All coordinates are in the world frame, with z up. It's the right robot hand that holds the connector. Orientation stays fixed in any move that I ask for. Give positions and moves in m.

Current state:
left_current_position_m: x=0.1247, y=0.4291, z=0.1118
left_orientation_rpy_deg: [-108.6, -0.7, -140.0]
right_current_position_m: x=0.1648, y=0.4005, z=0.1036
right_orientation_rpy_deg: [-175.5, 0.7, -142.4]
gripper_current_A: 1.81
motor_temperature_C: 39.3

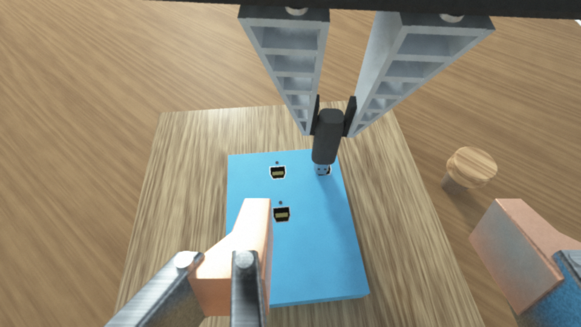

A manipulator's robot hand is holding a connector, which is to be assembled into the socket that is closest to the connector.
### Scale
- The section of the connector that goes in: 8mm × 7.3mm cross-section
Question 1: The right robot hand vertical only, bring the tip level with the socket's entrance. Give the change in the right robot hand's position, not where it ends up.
x=0.0000, y=0.0000, z=-0.0015

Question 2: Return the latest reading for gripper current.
1.81 A
